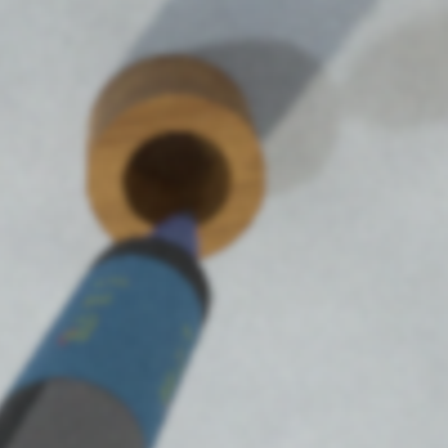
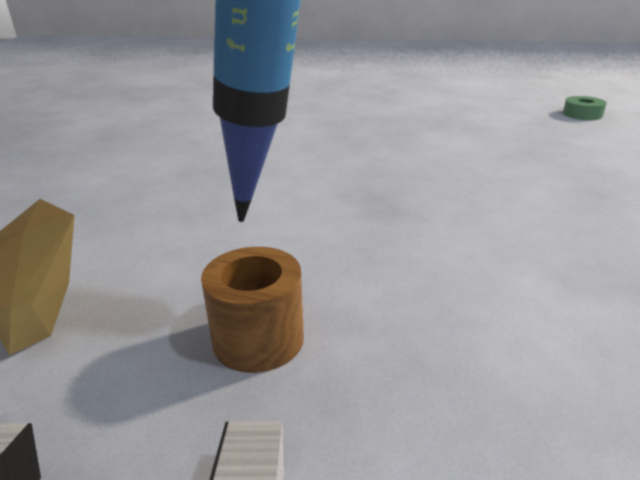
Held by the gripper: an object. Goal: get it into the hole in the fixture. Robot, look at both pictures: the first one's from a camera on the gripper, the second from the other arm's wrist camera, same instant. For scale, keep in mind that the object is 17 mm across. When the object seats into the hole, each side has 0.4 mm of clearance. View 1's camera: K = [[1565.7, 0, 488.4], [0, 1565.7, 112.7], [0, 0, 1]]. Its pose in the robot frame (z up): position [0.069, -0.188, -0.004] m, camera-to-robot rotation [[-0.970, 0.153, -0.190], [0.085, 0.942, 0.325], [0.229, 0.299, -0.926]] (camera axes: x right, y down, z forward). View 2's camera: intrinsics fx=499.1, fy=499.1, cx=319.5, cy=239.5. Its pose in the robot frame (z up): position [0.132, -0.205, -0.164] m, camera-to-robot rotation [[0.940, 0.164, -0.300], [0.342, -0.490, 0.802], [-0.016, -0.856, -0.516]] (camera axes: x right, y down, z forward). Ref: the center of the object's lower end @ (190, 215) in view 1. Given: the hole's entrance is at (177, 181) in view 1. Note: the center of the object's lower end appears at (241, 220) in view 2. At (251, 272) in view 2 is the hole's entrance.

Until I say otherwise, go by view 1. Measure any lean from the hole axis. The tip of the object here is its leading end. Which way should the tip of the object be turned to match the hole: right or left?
Left
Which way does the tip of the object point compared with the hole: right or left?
Right
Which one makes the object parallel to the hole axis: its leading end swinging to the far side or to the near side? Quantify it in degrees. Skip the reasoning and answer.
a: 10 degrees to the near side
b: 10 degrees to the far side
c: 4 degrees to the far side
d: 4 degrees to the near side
d
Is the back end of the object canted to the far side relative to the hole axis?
No
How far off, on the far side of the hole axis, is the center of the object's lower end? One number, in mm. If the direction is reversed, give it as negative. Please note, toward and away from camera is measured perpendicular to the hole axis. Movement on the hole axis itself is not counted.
-0.6
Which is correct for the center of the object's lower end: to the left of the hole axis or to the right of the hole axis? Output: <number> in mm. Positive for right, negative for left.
1.2
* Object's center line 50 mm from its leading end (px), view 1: (118, 350)
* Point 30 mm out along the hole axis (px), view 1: (186, 252)
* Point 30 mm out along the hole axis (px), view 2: (241, 177)
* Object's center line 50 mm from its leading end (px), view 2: (255, 32)
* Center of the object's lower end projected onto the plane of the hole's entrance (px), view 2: (246, 272)
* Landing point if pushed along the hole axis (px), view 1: (184, 176)
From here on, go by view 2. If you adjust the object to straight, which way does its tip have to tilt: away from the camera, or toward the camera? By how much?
Toward the camera, 10 degrees
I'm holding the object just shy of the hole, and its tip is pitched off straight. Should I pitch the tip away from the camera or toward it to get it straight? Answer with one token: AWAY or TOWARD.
TOWARD
